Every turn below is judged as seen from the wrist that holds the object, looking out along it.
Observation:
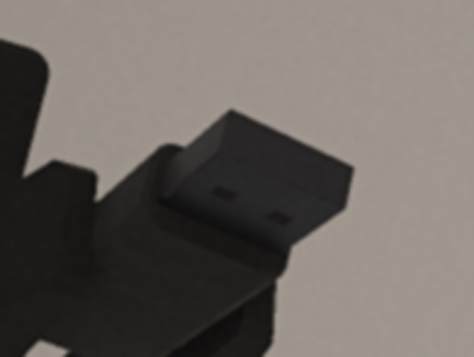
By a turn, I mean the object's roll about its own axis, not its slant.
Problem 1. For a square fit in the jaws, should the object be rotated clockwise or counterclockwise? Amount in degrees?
Clockwise, 8°
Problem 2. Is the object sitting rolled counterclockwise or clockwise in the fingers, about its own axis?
Counterclockwise
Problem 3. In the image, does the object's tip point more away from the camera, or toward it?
Toward
